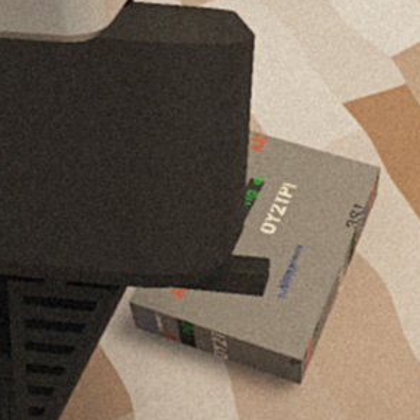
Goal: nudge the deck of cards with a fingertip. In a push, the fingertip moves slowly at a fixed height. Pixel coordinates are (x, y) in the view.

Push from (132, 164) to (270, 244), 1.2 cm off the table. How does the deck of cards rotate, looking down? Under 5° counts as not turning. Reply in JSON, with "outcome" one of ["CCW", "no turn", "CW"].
{"outcome": "no turn"}
